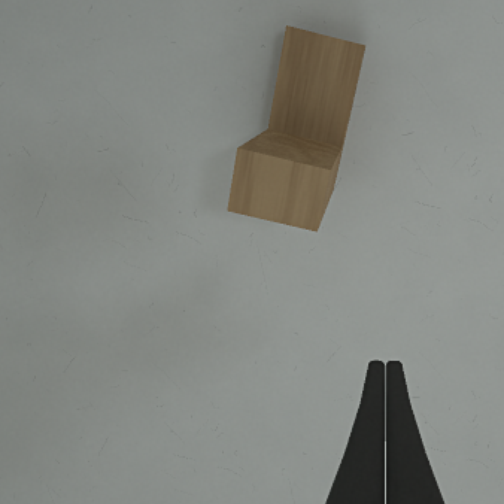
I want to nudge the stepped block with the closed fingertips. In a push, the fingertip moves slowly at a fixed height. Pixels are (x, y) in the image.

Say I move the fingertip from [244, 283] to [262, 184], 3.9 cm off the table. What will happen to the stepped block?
It slides, and turns clockwise by about 5° (seen from above).
